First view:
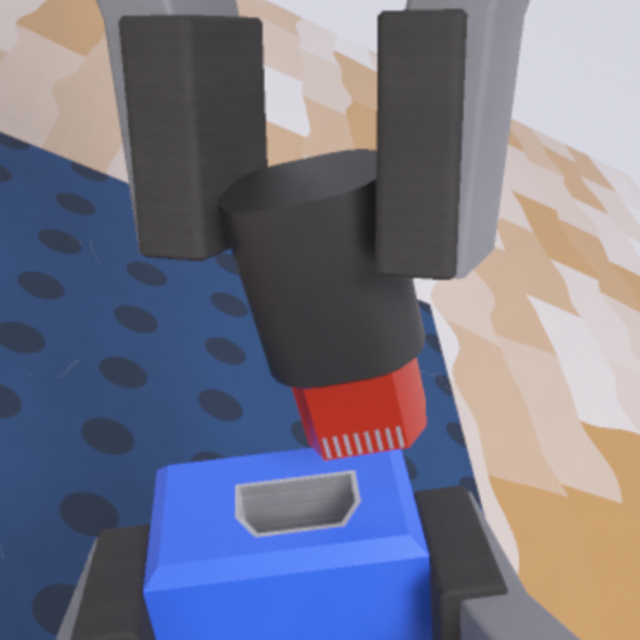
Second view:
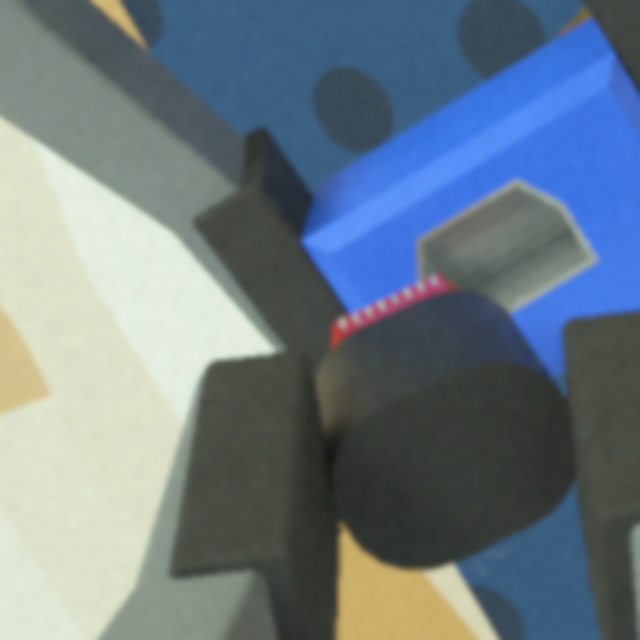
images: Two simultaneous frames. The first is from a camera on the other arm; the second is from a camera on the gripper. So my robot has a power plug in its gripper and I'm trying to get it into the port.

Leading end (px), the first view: (367, 431)
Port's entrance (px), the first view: (297, 503)
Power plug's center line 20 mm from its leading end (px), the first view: (336, 311)
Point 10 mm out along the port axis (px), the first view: (290, 450)
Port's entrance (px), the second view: (496, 256)
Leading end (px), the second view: (408, 343)
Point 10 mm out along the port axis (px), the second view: (500, 284)
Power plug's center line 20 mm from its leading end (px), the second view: (431, 401)
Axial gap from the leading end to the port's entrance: 12 mm
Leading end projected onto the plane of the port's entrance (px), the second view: (409, 308)
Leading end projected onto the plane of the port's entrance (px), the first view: (372, 494)
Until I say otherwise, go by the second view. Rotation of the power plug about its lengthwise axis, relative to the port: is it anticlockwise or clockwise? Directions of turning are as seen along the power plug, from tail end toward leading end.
Clockwise
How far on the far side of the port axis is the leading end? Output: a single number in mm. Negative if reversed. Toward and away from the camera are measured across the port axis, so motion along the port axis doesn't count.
+6
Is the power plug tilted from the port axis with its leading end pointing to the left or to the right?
Left
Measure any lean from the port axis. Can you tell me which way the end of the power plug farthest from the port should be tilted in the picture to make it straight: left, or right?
Left
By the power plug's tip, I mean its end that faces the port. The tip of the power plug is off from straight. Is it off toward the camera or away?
away
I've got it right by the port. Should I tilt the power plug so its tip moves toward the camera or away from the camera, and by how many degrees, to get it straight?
Tip toward the camera, 4°
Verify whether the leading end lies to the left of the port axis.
Yes
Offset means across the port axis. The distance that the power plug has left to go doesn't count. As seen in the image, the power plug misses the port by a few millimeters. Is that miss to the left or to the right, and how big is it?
To the left, 10 mm
